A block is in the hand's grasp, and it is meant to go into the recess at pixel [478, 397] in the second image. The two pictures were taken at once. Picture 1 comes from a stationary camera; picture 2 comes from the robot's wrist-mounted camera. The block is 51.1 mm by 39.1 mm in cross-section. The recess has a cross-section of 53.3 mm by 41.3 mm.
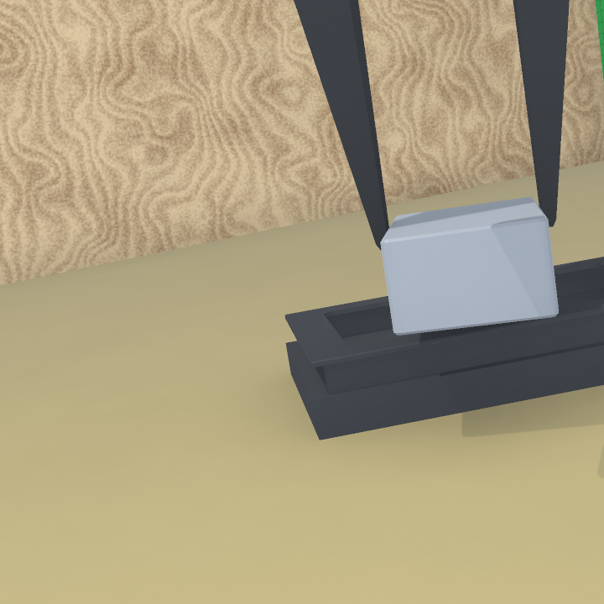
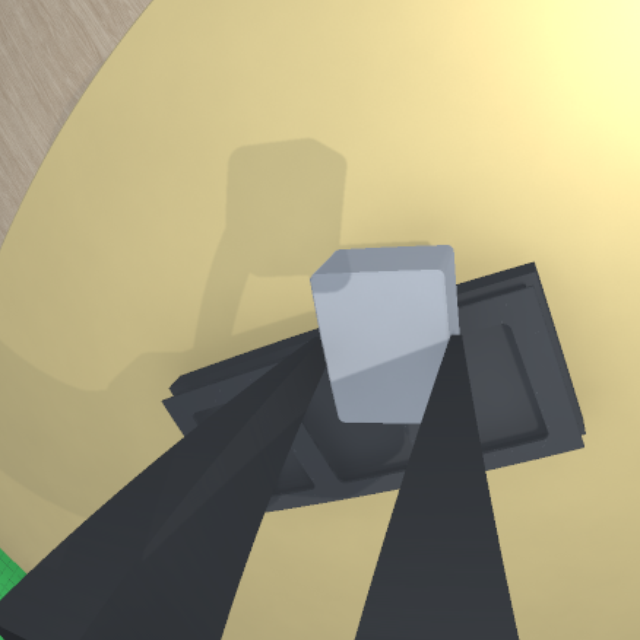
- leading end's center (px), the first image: [474, 304]
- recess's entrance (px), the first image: [400, 316]
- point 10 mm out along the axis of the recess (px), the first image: [395, 284]
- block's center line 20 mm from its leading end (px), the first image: [464, 229]
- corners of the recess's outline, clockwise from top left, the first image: [322, 313], [442, 291], [491, 319], [348, 346]
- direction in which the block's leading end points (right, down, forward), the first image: [0.16, 0.97, 0.17]
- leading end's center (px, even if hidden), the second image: [400, 319]
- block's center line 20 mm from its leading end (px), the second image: [387, 348]
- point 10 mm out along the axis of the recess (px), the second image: [476, 413]
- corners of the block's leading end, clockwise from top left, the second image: [336, 251], [451, 246], [461, 383], [358, 383]
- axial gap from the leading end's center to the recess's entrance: 8.5 mm
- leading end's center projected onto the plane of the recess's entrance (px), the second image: [405, 309]
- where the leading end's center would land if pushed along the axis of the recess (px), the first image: [478, 335]
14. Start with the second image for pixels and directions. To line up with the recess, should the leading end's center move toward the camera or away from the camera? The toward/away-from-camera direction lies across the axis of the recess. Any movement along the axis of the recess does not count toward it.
away
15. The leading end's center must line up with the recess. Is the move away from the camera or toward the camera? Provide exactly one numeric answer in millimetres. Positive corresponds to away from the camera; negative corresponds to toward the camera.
28.2
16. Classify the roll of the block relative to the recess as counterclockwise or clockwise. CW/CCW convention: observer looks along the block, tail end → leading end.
clockwise
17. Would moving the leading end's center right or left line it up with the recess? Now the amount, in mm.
right, 33.2 mm
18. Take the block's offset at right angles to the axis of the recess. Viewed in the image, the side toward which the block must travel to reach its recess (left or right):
Right
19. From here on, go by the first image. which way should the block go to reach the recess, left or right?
left
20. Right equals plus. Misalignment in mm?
21.0 mm
